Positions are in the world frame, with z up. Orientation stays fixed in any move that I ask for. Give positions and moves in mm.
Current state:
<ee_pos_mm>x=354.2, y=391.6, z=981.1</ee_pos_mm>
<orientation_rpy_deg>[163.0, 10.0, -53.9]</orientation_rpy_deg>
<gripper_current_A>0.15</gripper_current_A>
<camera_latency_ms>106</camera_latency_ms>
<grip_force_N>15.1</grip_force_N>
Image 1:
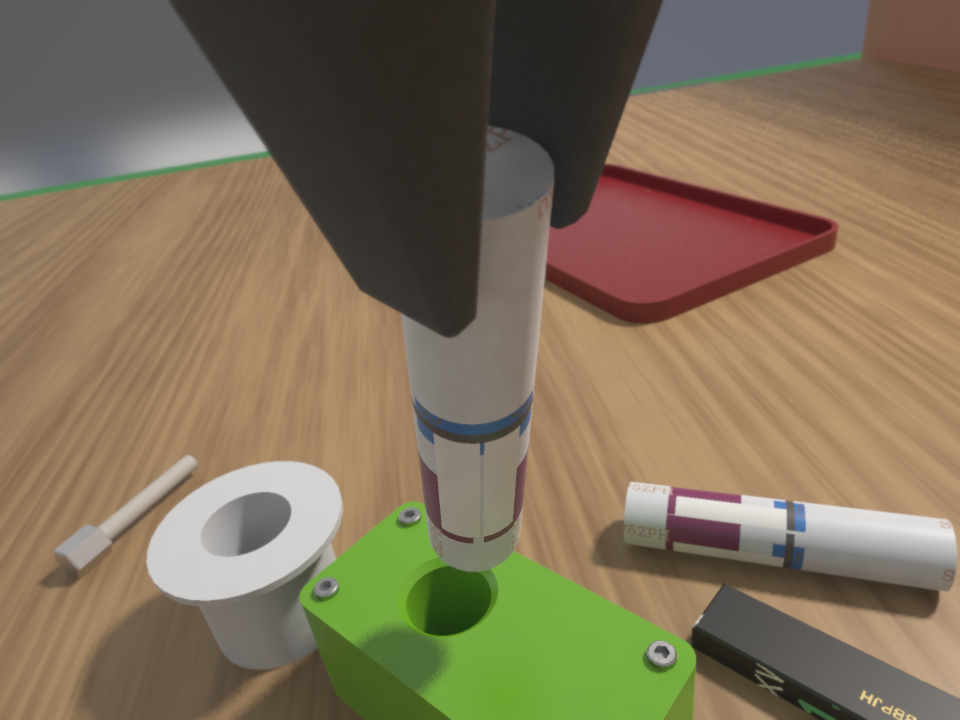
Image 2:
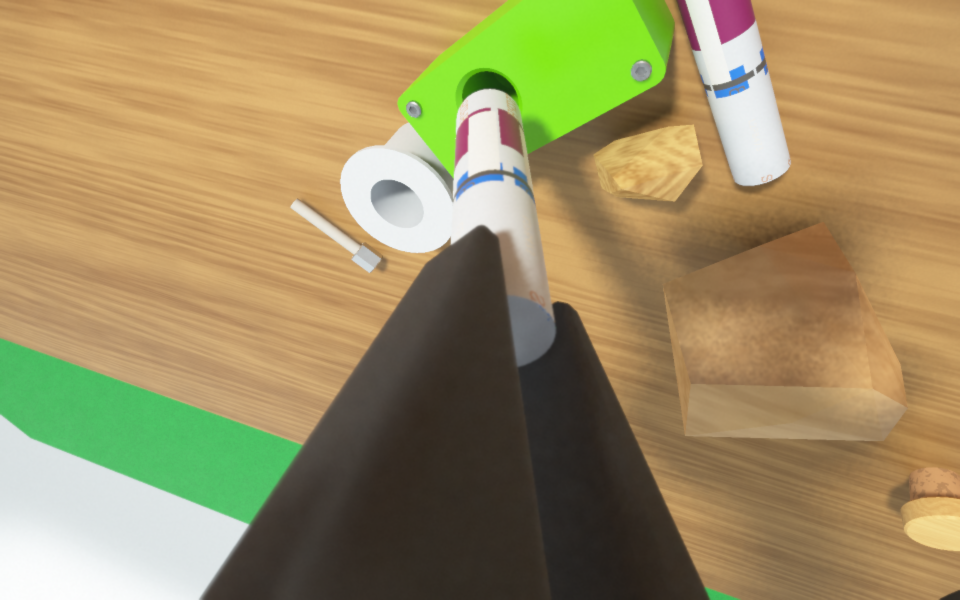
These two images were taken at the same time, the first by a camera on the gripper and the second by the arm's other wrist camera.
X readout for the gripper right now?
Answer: 354.2
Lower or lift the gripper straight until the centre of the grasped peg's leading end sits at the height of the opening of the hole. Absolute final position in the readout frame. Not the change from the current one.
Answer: x=354.2, y=391.6, z=957.3
